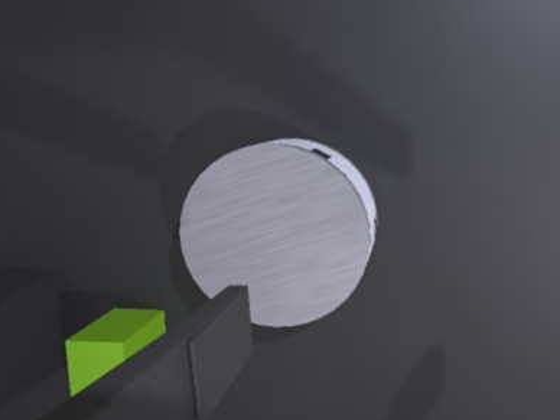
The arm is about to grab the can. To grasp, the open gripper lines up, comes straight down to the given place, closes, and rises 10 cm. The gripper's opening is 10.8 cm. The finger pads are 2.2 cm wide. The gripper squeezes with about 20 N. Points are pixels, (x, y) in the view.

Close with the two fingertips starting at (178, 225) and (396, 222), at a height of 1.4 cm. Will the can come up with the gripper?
Yes
